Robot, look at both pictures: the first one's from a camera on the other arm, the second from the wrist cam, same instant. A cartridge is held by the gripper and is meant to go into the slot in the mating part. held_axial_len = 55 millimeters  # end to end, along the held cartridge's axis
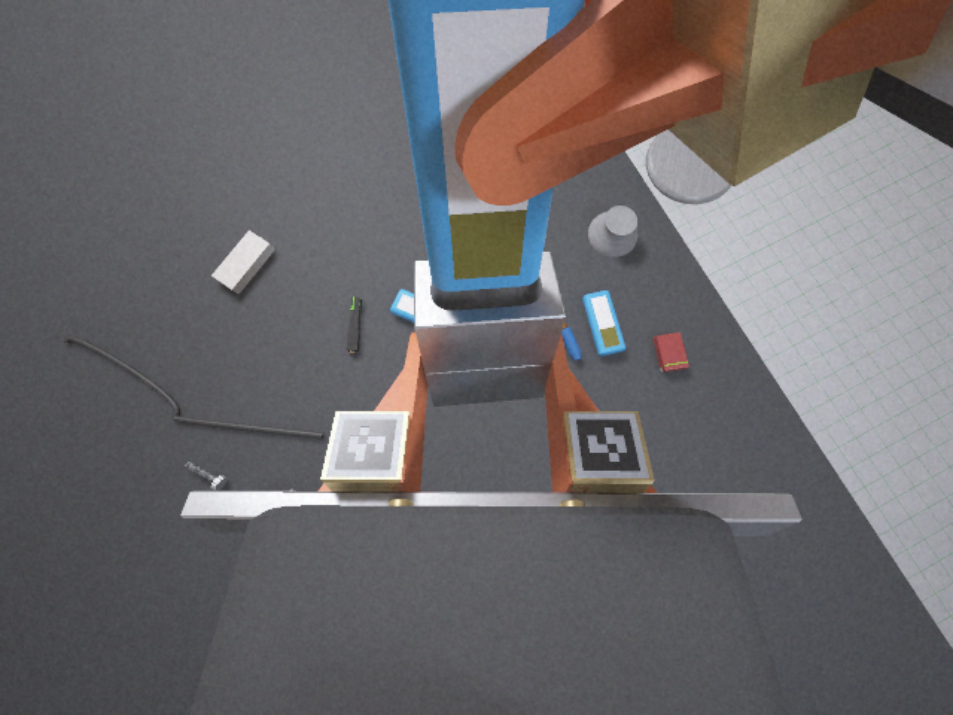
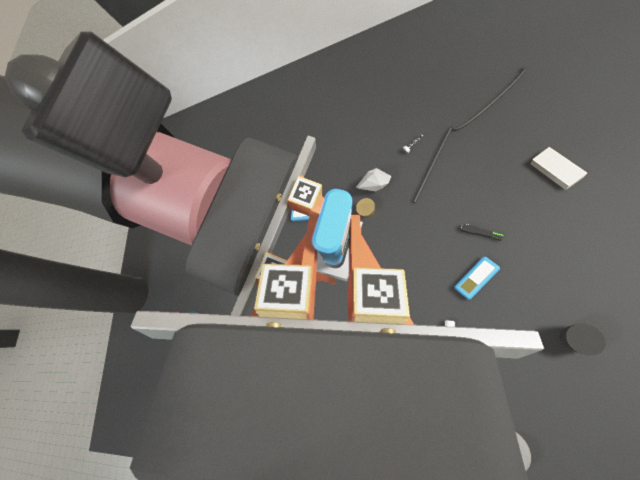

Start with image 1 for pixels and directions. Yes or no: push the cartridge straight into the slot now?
Yes. It's lined up and straight, so push it straight in.
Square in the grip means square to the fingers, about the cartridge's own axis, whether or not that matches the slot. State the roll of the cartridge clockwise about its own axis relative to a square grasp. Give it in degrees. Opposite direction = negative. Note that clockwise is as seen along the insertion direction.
14
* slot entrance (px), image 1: (486, 286)
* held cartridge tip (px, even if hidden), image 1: (484, 275)
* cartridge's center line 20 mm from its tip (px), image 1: (485, 200)
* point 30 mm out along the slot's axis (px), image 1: (487, 172)
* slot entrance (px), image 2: (337, 245)
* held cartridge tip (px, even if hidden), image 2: (336, 243)
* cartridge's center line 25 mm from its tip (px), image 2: (335, 235)
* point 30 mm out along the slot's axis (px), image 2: (335, 235)
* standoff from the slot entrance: 4.5 mm
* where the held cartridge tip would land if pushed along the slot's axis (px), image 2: (337, 244)
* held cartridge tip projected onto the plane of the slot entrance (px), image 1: (484, 288)
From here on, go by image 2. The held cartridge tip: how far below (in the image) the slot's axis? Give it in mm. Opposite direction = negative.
-0.5
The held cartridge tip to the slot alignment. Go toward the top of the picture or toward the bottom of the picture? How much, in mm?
0.5 mm down
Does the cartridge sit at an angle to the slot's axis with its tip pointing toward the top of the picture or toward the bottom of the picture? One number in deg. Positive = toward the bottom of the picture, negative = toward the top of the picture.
0
